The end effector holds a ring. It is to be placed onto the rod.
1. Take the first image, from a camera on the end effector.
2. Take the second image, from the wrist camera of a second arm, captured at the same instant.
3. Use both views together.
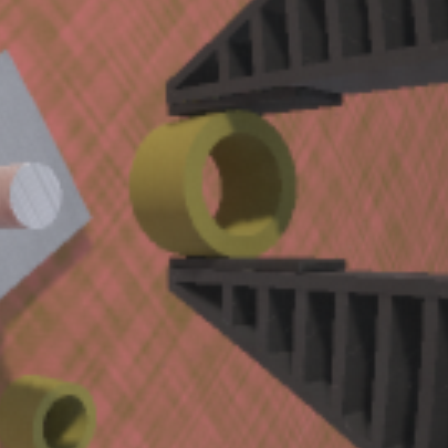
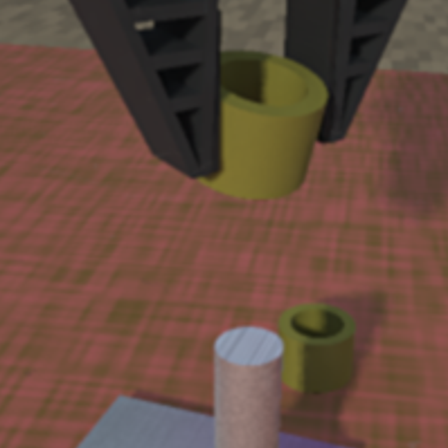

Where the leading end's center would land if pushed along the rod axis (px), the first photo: (44, 195)
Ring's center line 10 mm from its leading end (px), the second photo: (255, 113)
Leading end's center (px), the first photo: (184, 187)
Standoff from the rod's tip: 36.0 mm
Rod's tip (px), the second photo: (249, 345)
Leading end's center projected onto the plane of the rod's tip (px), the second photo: (241, 340)
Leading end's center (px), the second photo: (244, 163)
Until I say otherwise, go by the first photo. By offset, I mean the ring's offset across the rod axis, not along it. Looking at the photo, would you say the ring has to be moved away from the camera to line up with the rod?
No
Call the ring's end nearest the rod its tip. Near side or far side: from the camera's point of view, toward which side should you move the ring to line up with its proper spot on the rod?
Near side
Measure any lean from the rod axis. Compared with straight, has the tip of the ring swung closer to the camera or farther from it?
farther
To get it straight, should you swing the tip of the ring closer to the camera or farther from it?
closer
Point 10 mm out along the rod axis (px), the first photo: (70, 193)
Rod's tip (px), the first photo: (36, 195)
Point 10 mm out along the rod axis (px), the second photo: (250, 299)
